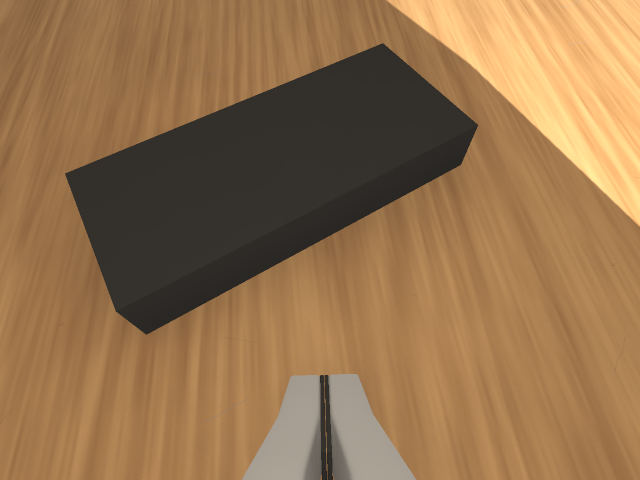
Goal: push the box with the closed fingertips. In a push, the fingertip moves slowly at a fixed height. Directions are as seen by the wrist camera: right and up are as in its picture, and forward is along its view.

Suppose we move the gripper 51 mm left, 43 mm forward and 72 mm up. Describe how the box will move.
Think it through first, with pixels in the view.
The push goes from (325, 401) to (205, 195).
In the view, it goes mostly up.
The center of mass is at (281, 168). Projected to the push's height, it's at (282, 177).
The push's line passes left of the center of mass.
Pushing up, left of the center of mass, turns it clockwise.
Answer: It slides, and turns clockwise by about 30° (seen from above).

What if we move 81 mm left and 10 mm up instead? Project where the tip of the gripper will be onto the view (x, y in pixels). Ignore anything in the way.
(74, 370)
